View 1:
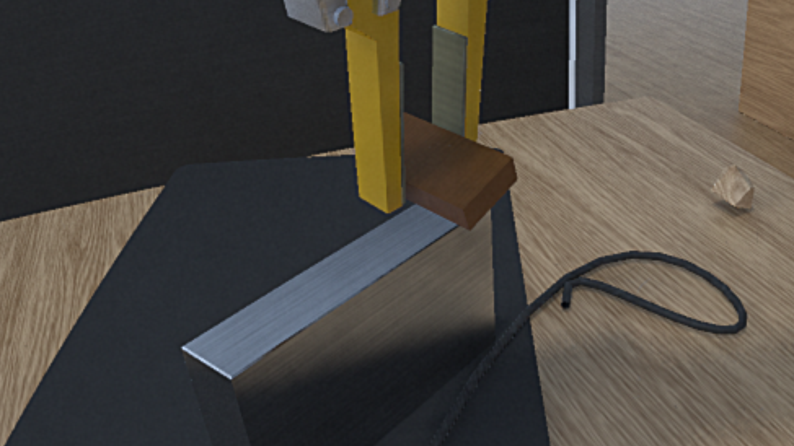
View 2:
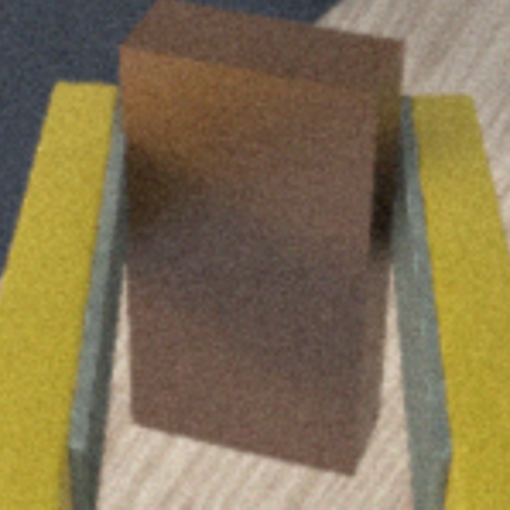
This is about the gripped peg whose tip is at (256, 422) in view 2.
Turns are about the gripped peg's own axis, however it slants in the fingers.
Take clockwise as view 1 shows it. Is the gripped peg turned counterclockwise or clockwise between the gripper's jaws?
counterclockwise
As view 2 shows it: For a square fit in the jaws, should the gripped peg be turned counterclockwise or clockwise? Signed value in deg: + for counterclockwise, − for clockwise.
18
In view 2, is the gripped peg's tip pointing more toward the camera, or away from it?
away
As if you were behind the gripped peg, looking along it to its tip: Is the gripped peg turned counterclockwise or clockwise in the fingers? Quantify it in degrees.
clockwise, 18 degrees
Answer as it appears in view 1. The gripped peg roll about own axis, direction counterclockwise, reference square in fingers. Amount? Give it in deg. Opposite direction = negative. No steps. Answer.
18
